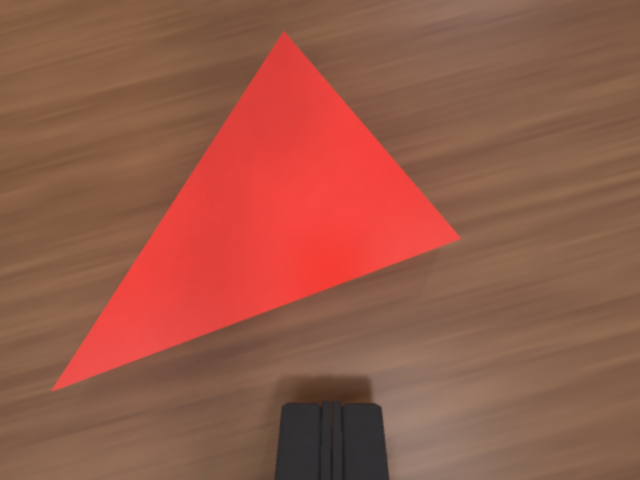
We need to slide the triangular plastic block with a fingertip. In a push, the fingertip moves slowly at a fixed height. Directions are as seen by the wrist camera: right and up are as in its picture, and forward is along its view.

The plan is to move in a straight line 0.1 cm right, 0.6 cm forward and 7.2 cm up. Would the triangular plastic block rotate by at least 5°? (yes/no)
yes
